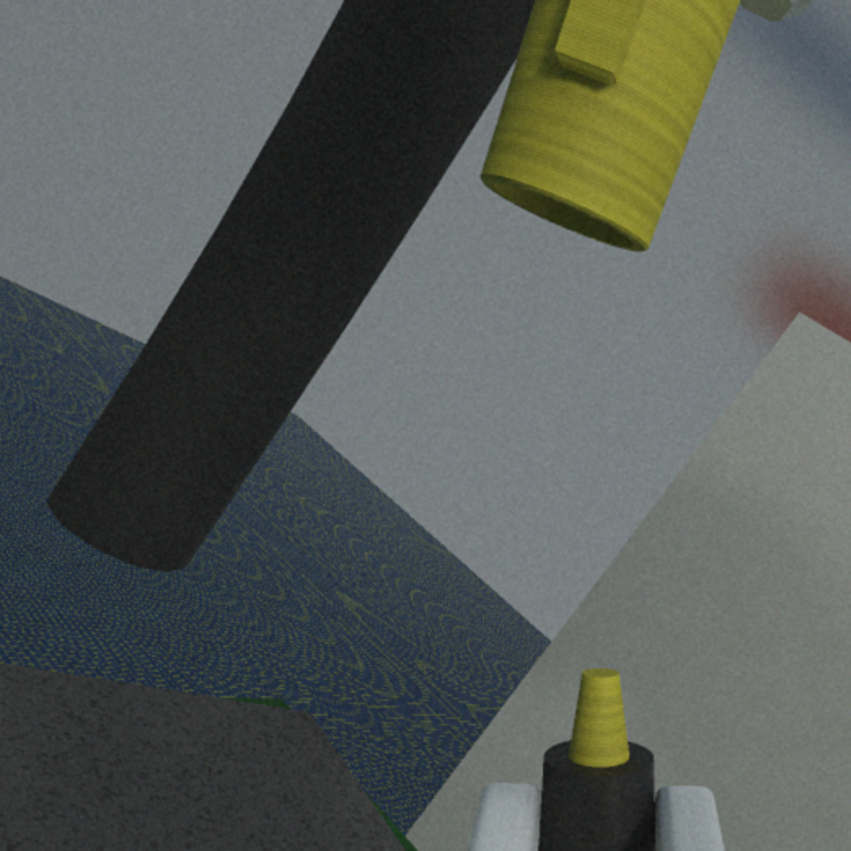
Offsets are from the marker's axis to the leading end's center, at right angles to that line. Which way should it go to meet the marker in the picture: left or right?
Right
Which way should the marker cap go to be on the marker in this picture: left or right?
right
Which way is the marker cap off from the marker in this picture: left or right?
left
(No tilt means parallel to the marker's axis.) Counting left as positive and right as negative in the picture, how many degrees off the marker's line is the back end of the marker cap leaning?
-20°
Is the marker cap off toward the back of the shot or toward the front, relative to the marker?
Toward the front
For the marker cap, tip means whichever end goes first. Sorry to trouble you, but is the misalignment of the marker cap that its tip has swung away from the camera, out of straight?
Yes
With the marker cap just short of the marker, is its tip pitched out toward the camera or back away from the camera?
Back away from the camera
